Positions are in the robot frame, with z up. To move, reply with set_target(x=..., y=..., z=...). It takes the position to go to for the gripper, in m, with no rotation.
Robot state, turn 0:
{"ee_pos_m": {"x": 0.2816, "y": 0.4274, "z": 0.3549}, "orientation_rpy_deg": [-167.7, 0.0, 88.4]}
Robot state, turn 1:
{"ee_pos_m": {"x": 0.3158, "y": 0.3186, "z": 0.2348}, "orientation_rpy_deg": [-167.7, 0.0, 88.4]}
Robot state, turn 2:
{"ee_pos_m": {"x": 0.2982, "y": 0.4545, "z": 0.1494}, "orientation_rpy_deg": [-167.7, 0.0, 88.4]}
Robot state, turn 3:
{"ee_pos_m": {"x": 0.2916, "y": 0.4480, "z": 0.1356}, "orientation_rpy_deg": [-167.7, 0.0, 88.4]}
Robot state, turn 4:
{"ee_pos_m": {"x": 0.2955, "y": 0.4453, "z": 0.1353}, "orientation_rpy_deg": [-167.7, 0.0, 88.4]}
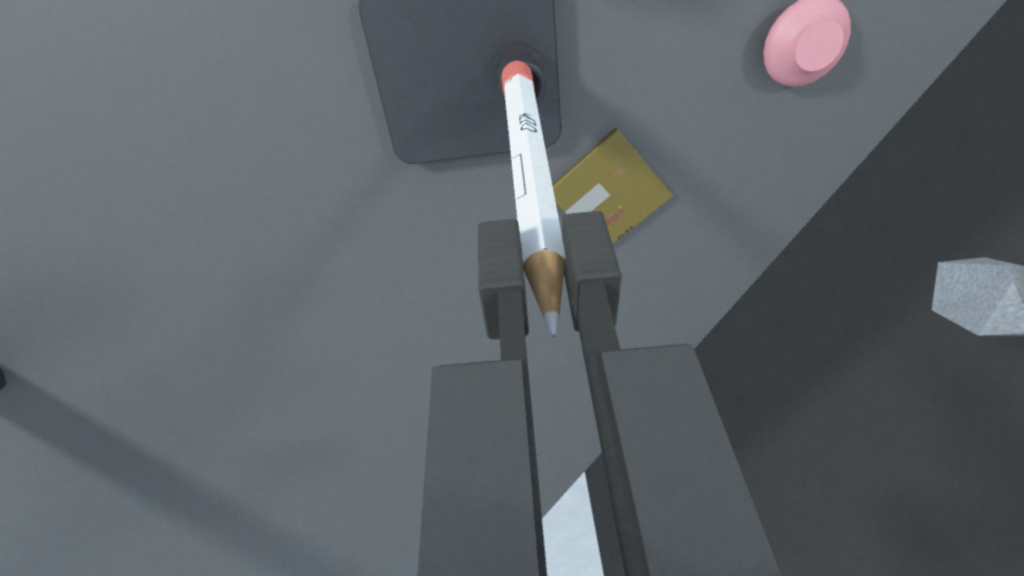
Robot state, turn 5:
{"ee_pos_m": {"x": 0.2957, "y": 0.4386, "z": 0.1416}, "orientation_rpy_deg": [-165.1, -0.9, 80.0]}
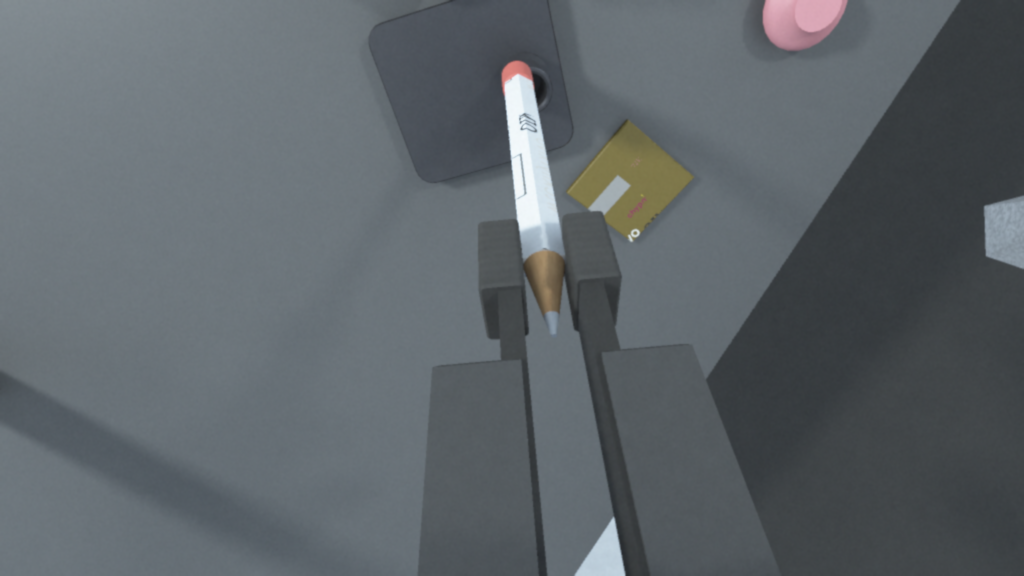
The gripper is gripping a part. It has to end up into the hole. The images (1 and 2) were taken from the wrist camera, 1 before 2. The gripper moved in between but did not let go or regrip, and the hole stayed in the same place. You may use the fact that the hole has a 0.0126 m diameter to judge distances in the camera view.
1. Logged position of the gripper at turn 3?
{"x": 0.2916, "y": 0.4480, "z": 0.1356}

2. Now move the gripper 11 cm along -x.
set_target(x=0.1857, y=0.4386, z=0.1416)
